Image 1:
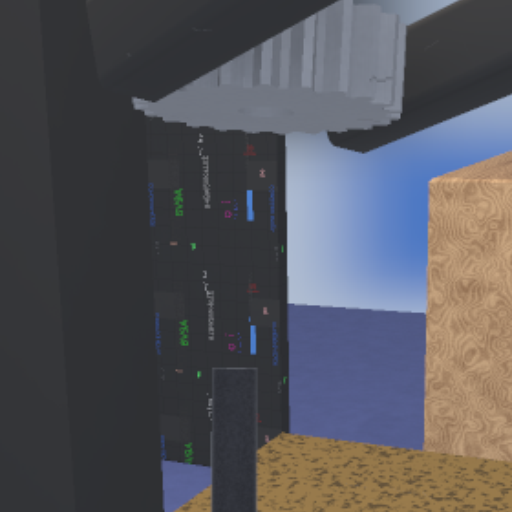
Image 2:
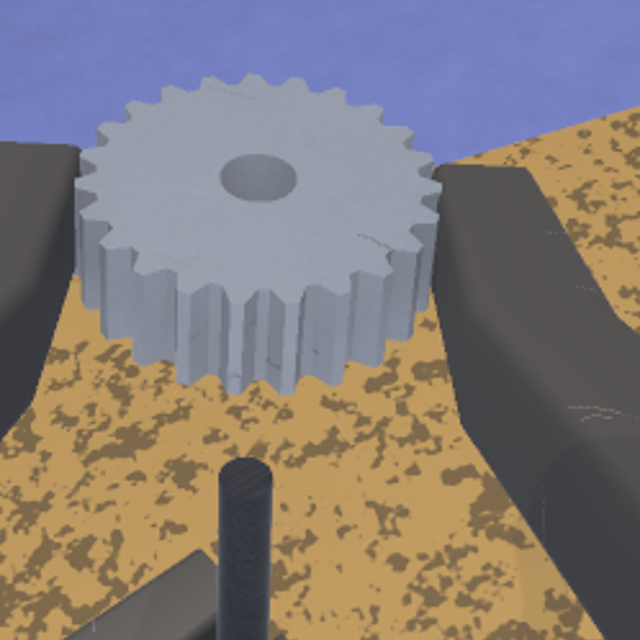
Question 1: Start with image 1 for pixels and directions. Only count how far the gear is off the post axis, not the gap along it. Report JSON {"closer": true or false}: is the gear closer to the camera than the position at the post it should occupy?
{"closer": true}
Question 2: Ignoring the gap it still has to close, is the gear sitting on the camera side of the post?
Yes
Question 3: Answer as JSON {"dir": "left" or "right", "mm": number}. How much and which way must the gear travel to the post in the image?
{"dir": "left", "mm": 3.6}
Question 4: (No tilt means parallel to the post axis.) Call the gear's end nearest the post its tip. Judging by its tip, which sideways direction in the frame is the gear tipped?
Left
